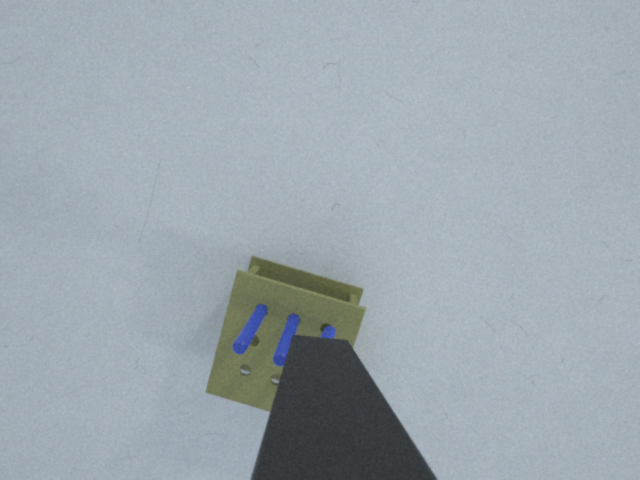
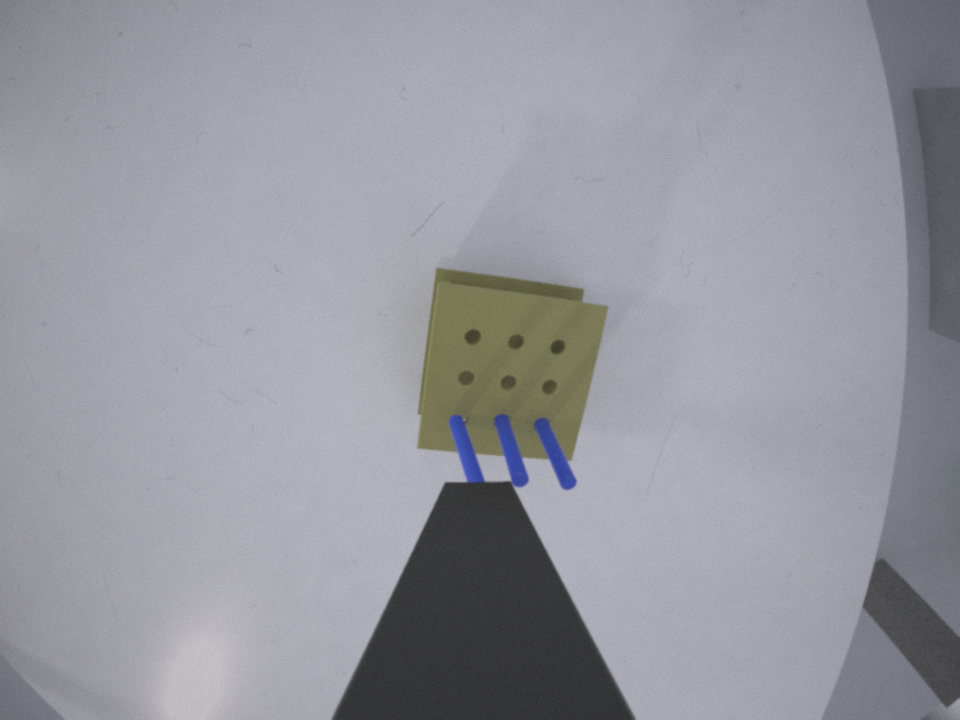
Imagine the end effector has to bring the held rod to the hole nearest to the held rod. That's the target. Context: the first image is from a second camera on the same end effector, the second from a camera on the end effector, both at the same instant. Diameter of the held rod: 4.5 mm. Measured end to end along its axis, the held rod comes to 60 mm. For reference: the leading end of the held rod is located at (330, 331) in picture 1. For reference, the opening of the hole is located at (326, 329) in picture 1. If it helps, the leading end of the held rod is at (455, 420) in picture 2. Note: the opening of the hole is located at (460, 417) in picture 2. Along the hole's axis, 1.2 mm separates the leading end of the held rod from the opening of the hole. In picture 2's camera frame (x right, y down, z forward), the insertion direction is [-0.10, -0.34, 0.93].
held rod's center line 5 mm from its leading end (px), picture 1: (328, 334)
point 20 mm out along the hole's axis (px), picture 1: (323, 352)
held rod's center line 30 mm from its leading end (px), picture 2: (475, 480)
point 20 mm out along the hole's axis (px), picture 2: (465, 449)
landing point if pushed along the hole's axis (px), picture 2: (455, 418)
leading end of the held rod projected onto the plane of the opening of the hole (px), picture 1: (330, 330)
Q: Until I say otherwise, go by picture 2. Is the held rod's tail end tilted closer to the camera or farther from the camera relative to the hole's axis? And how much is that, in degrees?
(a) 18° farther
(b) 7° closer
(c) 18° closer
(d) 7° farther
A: d
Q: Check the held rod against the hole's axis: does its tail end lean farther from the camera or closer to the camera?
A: farther
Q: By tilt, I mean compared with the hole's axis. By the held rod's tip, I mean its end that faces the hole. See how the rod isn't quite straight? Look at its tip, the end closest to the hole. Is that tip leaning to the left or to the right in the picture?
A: Left
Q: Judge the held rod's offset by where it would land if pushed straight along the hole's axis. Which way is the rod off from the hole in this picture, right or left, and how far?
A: Left, 1.6 mm
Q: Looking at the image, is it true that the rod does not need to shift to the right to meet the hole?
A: No
